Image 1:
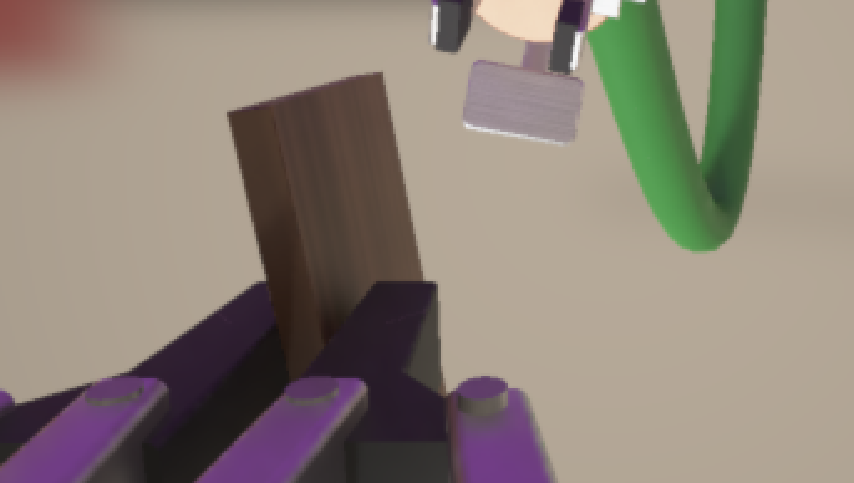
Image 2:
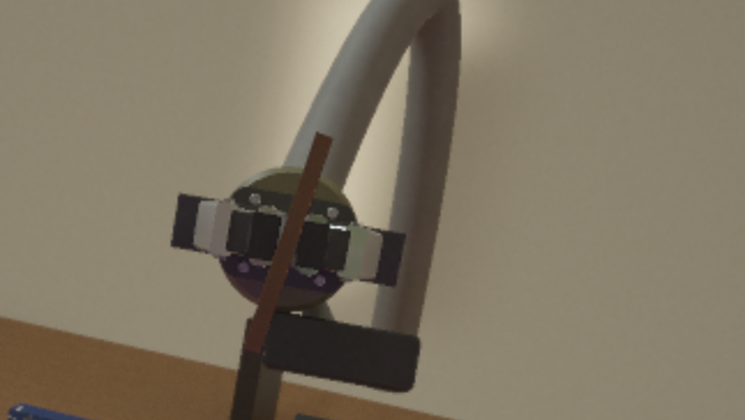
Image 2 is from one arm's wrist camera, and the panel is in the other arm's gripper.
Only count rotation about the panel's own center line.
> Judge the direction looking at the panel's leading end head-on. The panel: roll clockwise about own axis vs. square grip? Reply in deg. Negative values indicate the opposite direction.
8.8
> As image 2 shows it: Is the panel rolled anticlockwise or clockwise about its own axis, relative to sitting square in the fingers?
clockwise
